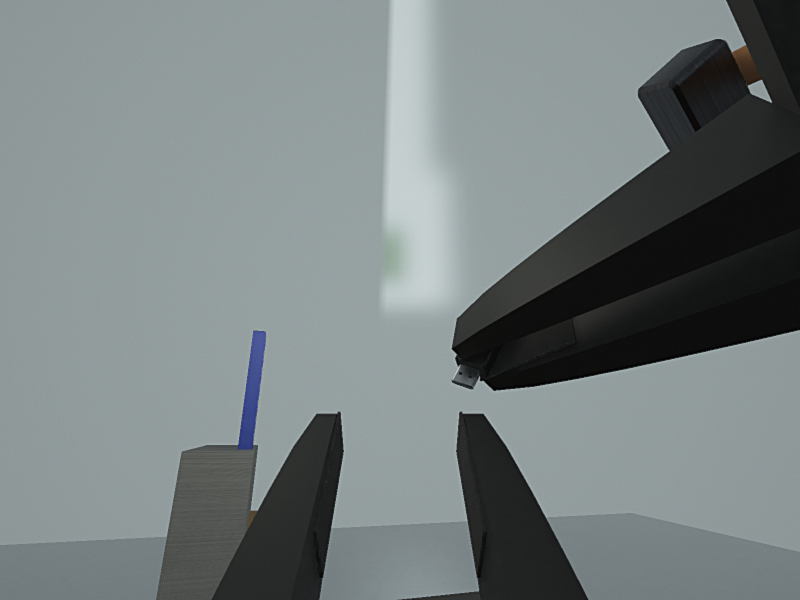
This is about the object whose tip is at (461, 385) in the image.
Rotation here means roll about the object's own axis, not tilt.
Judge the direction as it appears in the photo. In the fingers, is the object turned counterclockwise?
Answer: No

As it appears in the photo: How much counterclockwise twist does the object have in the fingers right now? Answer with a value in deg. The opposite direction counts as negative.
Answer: -30

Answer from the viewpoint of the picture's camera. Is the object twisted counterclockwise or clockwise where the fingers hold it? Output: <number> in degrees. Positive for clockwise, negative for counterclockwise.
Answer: 30

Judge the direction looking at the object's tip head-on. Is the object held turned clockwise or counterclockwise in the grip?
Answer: Clockwise
